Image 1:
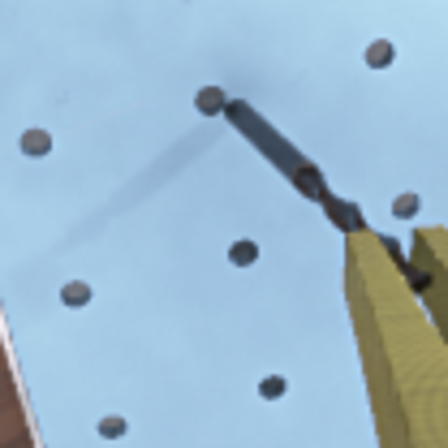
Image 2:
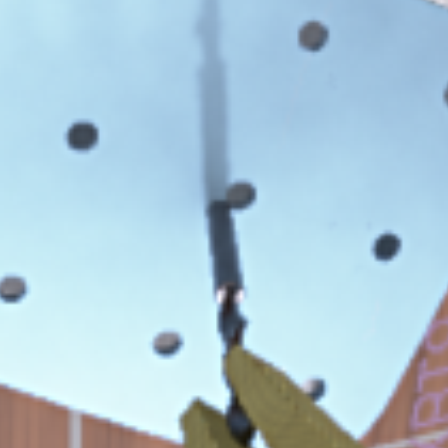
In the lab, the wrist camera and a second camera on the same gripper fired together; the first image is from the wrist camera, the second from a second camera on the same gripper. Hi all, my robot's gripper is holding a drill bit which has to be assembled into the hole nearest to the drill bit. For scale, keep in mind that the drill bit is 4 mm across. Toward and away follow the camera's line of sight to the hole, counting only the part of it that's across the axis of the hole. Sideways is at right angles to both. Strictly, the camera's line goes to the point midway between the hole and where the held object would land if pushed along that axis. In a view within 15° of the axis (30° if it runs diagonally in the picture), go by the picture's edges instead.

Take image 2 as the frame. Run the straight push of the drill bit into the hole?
No. Tilt the drill bit's rear end 7° right and 7° up in the image, pivoting on its leading end. Shift the drill bit 3.3 mm right and 2.1 mm up in the image. Then slide it straight in.
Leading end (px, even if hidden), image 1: (236, 110)
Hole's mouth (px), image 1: (210, 101)
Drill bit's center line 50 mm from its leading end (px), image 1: (397, 261)
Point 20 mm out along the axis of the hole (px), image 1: (236, 150)
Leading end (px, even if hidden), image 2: (218, 211)
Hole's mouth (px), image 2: (240, 195)
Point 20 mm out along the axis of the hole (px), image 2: (273, 242)
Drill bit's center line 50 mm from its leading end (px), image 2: (243, 407)
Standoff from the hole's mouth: 0.4 mm
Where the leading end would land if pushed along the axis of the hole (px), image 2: (218, 210)
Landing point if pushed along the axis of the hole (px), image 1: (235, 109)
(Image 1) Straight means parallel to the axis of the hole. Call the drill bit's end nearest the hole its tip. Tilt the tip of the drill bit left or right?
Right
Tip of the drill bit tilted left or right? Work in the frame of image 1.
Left
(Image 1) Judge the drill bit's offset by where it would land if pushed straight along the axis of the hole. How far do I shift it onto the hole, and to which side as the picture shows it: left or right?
2.5 mm to the left
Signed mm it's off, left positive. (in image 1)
-2.5 mm
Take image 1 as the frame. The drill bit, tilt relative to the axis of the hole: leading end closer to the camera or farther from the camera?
Closer
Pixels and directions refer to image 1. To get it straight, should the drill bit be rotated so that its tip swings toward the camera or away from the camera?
Away from the camera
